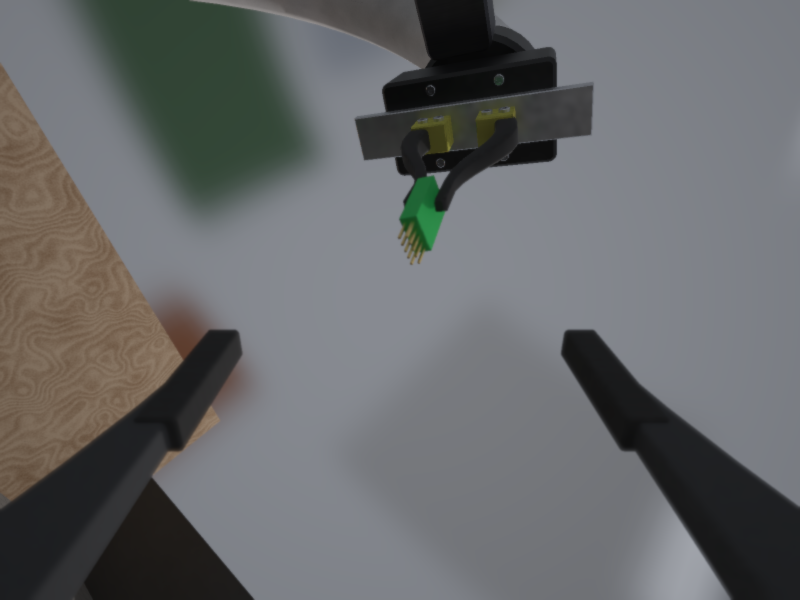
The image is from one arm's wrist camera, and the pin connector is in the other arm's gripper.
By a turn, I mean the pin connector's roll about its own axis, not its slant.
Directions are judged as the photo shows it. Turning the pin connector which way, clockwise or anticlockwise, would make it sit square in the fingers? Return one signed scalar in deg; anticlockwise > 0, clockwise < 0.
-9
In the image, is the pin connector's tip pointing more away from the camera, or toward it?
toward
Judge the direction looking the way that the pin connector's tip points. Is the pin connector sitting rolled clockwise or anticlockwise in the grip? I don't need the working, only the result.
clockwise
